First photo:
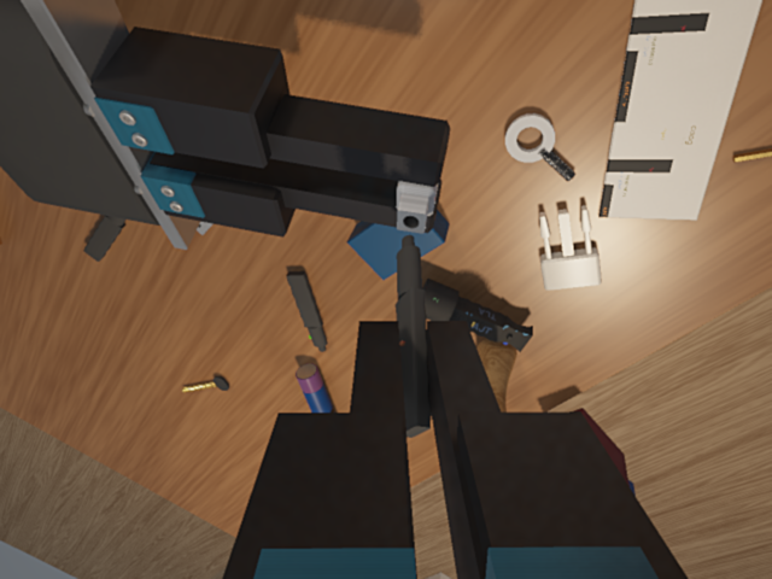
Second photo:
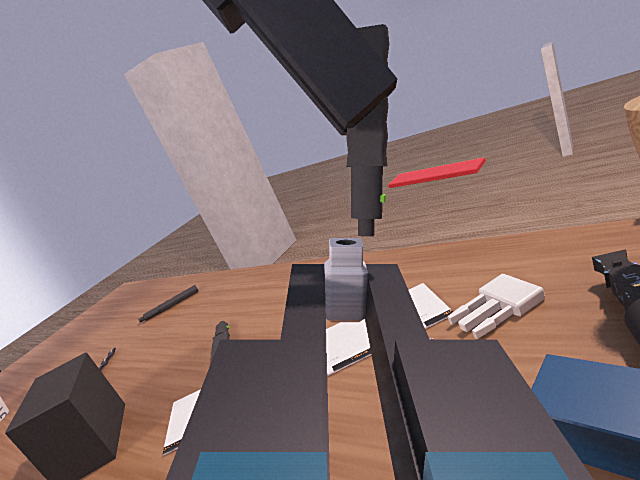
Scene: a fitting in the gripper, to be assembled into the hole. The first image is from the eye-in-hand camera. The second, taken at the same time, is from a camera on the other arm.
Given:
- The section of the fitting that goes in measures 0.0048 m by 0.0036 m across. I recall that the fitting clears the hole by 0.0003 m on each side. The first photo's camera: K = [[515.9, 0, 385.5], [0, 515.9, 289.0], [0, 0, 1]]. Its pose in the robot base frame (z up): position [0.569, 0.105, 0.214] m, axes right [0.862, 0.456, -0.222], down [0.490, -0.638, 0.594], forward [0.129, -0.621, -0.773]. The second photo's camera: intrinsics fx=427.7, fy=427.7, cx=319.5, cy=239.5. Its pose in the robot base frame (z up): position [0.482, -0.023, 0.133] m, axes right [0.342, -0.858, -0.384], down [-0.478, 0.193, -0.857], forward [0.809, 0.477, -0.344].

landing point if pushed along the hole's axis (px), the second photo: (365, 242)
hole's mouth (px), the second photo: (346, 242)

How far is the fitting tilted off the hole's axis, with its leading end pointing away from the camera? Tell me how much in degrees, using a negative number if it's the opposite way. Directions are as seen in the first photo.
1
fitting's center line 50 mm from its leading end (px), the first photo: (413, 406)

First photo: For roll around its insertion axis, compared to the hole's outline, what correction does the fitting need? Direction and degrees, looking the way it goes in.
Counterclockwise 23°

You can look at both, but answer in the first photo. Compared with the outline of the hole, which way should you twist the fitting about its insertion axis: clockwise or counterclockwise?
Twist it counterclockwise.
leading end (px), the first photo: (407, 239)
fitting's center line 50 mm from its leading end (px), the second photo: (367, 53)
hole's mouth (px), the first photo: (411, 222)
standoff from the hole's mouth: 0.002 m
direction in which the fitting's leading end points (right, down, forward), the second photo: [0.01, 0.99, 0.13]
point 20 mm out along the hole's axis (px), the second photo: (347, 173)
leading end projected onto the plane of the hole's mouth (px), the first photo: (409, 233)

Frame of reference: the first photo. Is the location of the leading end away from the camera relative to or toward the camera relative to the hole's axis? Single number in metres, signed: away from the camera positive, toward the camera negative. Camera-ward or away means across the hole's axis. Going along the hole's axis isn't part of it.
0.006

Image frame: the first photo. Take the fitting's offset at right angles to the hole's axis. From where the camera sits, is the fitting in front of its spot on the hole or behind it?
behind
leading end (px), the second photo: (366, 235)

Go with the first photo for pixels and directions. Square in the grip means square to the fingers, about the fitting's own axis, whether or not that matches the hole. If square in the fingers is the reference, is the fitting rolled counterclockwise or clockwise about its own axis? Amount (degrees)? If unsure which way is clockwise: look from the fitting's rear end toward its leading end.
clockwise, 23 degrees
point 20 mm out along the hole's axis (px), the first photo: (399, 281)

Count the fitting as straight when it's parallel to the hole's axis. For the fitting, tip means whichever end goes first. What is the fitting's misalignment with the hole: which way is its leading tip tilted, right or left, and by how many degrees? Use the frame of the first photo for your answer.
Left, 11 degrees

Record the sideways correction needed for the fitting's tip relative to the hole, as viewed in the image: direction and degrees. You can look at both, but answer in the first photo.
Right, 11°
